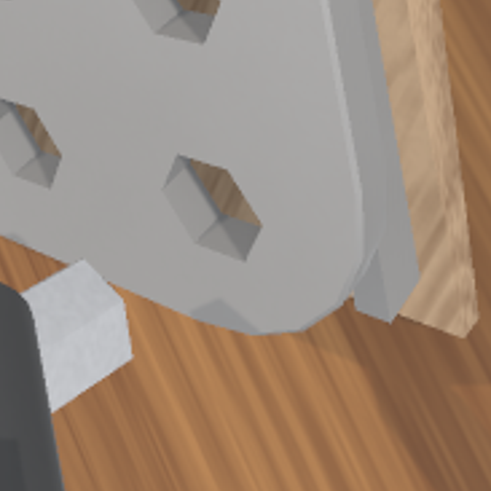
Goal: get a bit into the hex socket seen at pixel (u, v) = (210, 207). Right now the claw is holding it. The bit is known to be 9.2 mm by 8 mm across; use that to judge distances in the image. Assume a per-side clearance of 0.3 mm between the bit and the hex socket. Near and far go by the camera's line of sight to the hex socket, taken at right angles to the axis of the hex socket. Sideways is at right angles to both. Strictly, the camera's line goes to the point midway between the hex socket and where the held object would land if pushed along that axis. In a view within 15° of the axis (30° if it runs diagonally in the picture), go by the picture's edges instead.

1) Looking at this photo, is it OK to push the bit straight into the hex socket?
No. Tilt the bit's back end 10.1 deg right and 3.6 deg to the far side, pivoting on its tip. Turn it 23.9 deg counterclockwise, as seen from its back end. Move the bit 0.9 mm right and 8.8 mm to the near side. Then push it straight in.
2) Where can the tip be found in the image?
(96,311)
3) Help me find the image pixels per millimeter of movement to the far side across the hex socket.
7.6
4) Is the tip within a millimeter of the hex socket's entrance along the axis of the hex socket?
no
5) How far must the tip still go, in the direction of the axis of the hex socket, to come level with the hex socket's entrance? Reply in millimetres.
9.9 mm
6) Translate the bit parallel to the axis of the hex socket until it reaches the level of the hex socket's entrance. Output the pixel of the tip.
(159,245)
